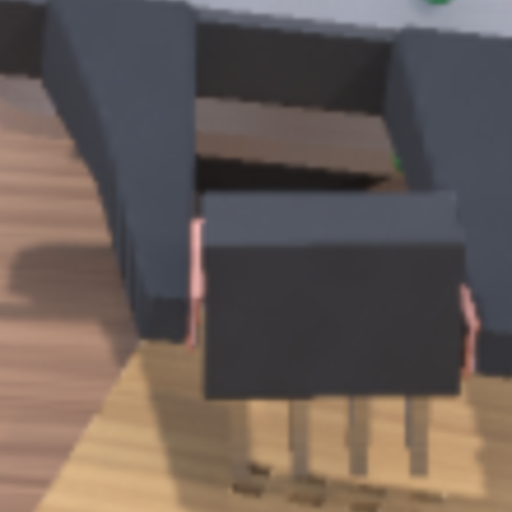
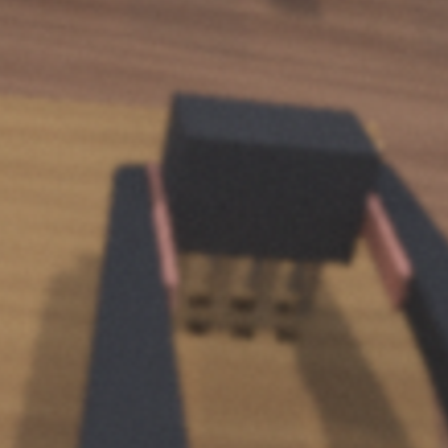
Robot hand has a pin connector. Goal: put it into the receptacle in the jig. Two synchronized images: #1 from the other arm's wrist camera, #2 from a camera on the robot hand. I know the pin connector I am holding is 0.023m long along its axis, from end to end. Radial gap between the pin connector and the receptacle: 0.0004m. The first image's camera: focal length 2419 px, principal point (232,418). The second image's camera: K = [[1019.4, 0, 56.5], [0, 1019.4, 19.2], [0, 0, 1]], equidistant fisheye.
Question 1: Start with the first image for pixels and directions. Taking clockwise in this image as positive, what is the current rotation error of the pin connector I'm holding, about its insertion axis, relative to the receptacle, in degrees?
-10°
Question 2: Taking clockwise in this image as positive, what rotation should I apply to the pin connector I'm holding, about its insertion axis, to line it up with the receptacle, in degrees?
+10°
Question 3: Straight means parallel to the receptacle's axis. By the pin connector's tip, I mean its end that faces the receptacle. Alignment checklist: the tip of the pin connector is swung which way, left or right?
right
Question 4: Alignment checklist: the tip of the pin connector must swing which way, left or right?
left
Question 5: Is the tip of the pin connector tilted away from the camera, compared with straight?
Yes
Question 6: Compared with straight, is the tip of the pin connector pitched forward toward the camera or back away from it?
The tip is pitched back away from the camera.
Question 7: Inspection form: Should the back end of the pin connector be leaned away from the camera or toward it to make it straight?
The back end should be leaned 6° away from the camera.
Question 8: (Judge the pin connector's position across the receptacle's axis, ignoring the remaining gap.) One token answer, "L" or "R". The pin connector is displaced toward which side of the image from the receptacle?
L
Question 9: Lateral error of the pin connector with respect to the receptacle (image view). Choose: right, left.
Left
